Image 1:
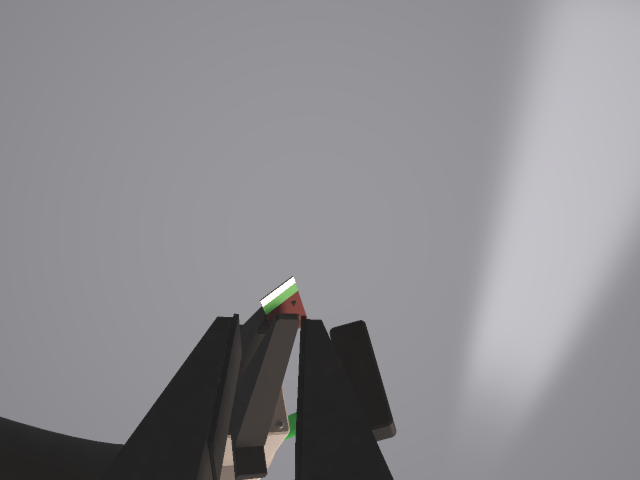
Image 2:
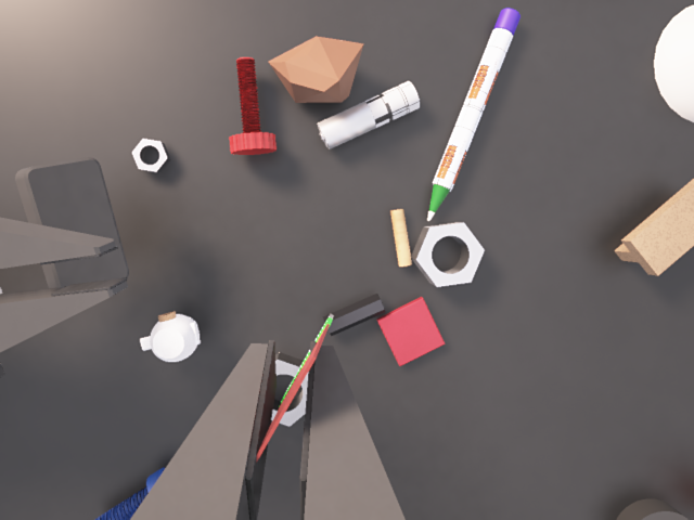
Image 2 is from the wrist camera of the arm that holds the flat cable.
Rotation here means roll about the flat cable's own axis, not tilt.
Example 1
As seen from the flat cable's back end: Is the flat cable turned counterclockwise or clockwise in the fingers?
Clockwise
